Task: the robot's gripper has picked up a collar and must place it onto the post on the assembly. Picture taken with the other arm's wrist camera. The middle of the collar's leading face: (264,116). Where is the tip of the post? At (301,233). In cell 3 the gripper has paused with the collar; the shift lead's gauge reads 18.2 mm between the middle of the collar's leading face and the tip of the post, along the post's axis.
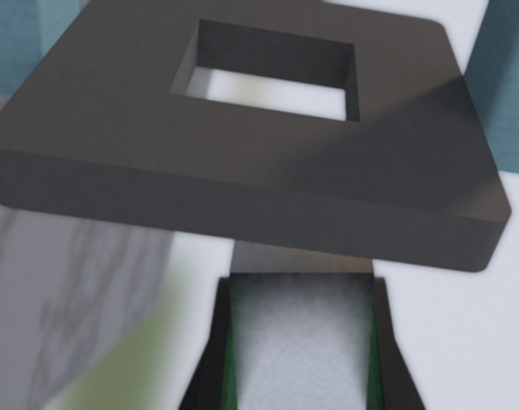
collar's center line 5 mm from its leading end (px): (270,78)
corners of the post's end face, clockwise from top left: (240,200), (363,200), (375,272), (228,272)
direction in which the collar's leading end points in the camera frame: [-0.16, 0.78, 0.61]
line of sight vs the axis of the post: 58°
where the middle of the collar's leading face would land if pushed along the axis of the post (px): (268,243)
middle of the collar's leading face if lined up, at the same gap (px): (301,108)

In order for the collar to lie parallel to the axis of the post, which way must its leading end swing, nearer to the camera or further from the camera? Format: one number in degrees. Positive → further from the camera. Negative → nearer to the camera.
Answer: -8

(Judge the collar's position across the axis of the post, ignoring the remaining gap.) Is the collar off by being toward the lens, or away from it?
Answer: Toward the lens, 2.4 mm.

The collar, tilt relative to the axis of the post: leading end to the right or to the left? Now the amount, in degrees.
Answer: 9° left

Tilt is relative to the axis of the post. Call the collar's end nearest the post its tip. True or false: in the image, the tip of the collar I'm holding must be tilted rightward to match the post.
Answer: True

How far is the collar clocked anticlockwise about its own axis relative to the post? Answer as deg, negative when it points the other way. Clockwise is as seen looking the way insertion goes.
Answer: -1

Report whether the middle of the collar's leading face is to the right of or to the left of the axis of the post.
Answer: left
